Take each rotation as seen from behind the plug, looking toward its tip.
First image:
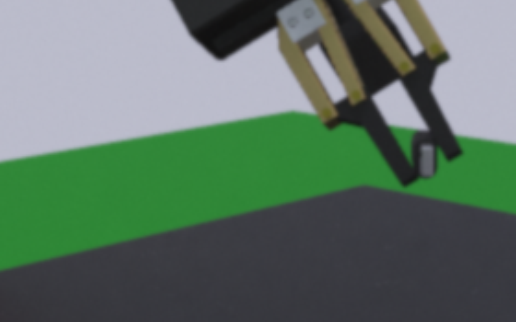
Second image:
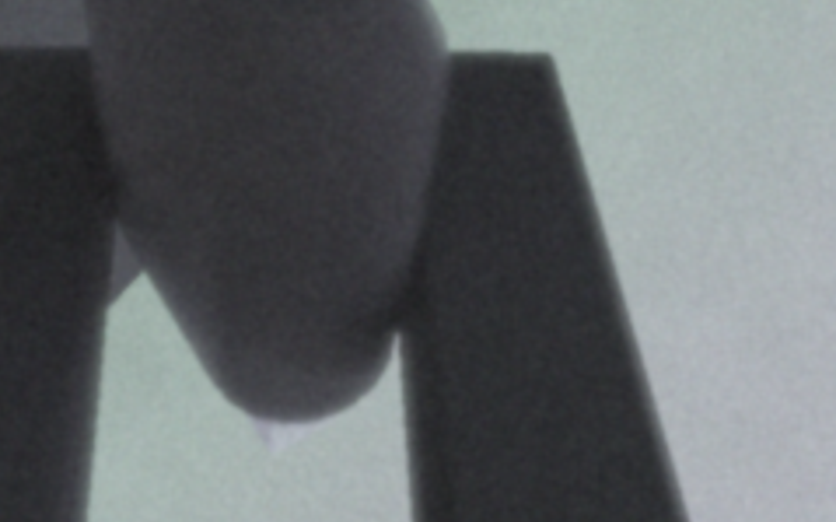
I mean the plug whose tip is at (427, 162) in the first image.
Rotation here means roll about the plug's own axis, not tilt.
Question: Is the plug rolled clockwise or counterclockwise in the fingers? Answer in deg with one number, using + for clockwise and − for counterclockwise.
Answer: -31
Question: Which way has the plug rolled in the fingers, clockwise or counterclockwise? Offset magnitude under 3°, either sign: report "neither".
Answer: Counterclockwise
